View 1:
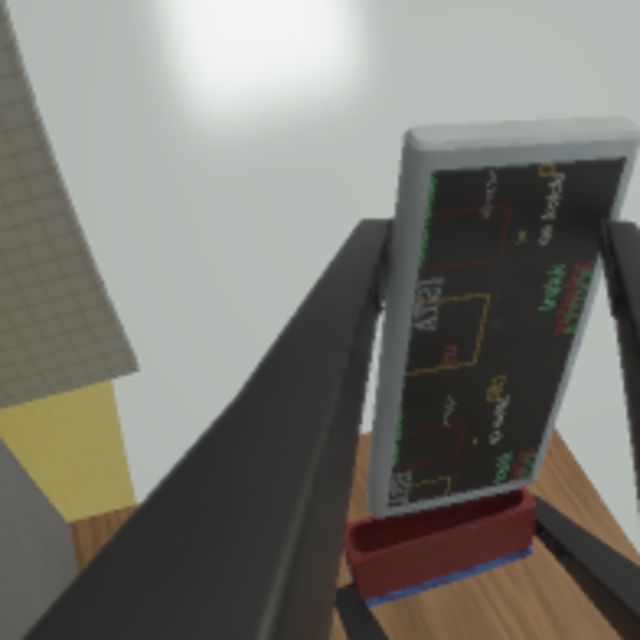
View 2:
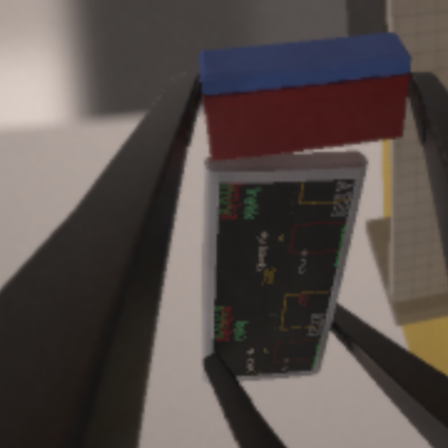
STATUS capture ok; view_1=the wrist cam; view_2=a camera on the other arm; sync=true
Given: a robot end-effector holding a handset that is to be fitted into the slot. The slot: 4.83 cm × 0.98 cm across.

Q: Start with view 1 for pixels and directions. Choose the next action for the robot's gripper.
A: Swing the handset's back end 9° left, pivoting on its tip. Shift the handset 4.3 mm left and 1.8 mm towards the camera. Then slide it straight in.
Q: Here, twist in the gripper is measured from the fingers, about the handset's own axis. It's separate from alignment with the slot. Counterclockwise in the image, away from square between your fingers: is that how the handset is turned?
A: Yes
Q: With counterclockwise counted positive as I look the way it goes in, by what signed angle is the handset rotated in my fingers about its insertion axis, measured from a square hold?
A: 23°
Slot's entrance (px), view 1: [437, 516]
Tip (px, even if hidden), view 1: [453, 492]
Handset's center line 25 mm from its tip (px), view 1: [466, 432]
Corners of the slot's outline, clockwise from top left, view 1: [345, 527], [513, 477], [528, 502], [355, 556]
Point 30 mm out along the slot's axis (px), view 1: [433, 445]
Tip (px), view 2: [288, 159]
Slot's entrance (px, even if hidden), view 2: [305, 135]
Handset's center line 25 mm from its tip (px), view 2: [280, 224]
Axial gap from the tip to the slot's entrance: 8.1 mm
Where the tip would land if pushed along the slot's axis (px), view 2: [287, 136]
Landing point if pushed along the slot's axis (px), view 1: [453, 510]
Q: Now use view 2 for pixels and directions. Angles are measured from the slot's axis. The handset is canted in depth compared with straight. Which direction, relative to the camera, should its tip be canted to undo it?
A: Toward the camera
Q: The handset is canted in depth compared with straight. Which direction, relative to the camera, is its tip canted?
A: Away from the camera
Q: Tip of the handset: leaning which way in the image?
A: Right
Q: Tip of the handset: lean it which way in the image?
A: Left
